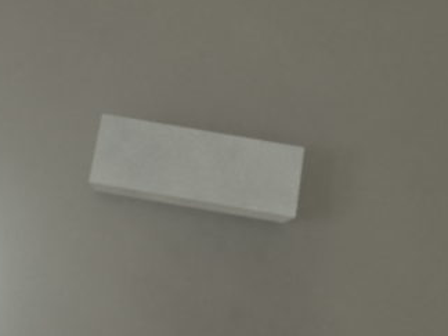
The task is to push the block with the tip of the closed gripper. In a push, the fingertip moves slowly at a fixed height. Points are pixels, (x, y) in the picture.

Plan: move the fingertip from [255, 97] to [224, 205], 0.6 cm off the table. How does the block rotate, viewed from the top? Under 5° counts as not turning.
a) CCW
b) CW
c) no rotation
b
